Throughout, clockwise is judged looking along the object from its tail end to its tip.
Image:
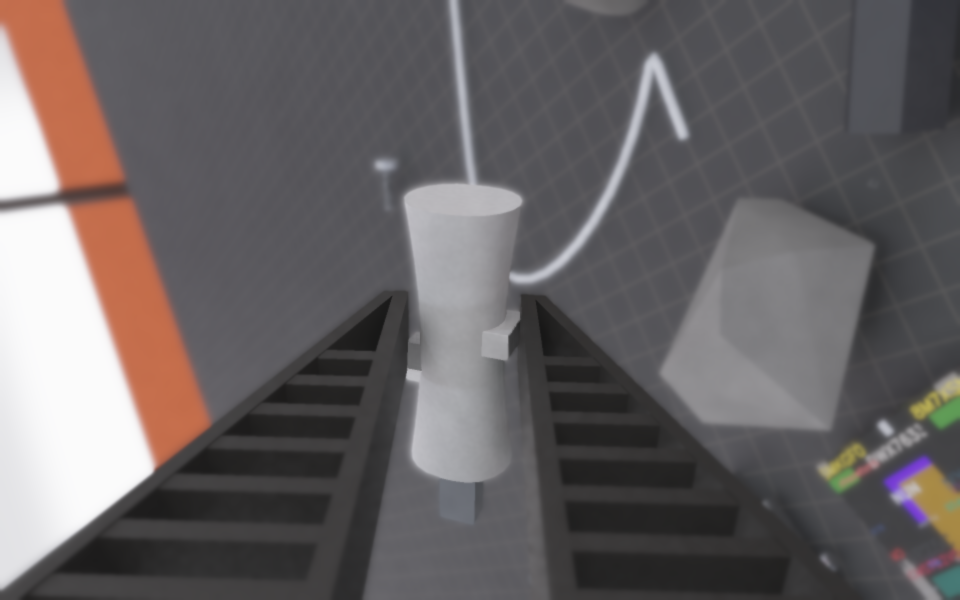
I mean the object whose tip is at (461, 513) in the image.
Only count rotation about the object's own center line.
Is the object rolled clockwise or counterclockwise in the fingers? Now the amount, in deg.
19° clockwise
